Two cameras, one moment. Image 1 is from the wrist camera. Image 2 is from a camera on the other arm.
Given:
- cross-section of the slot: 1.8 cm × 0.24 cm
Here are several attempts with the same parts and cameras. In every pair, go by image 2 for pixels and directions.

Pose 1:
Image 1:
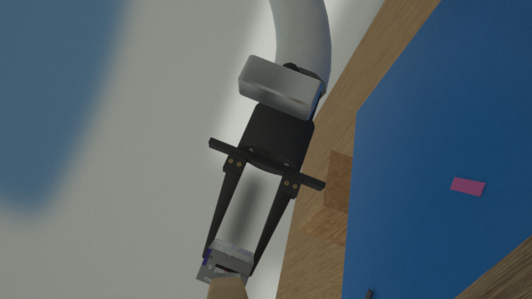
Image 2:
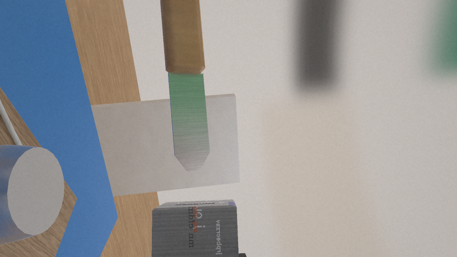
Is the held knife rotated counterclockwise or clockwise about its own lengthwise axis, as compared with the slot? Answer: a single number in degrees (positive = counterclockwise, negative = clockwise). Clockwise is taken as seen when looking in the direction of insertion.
23

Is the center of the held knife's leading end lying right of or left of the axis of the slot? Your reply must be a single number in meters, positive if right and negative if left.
-0.0002

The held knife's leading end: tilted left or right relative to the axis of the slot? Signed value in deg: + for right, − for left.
4

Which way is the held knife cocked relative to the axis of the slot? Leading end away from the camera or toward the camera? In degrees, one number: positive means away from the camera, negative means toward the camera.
7
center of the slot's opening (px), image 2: (194, 204)

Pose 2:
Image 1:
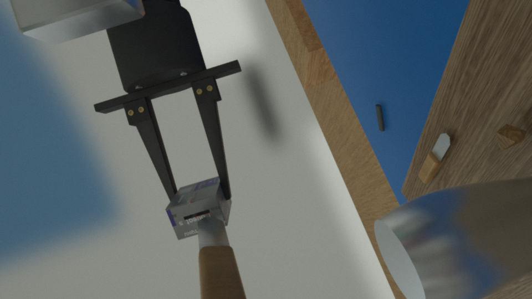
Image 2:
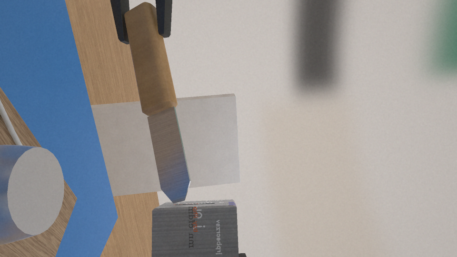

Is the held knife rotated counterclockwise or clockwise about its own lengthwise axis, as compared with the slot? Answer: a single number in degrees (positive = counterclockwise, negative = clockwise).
-23

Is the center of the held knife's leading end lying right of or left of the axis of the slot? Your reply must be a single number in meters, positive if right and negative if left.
-0.0073

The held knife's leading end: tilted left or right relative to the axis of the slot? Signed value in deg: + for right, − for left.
11

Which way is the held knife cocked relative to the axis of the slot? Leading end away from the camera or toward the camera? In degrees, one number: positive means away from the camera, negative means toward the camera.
-4

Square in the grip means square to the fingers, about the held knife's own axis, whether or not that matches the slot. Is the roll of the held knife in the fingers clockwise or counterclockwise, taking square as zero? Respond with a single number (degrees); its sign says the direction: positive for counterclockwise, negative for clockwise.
-8
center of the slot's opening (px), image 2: (194, 204)

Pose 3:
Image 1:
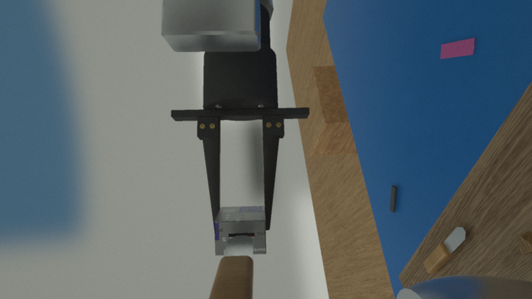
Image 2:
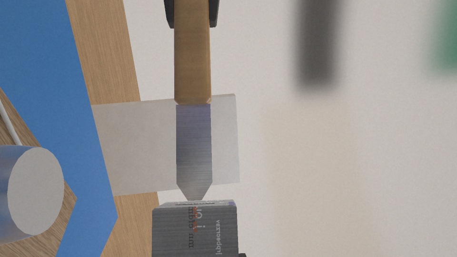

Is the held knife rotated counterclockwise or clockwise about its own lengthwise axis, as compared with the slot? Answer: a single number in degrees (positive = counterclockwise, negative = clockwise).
0

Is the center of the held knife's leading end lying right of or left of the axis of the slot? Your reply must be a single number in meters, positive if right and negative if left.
0.0000

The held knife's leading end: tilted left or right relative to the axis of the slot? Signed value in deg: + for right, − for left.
0

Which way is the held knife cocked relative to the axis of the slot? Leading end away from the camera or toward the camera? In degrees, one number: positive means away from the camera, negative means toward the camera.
0

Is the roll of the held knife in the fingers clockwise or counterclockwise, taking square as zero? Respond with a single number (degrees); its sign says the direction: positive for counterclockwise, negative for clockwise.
0
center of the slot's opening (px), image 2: (194, 204)
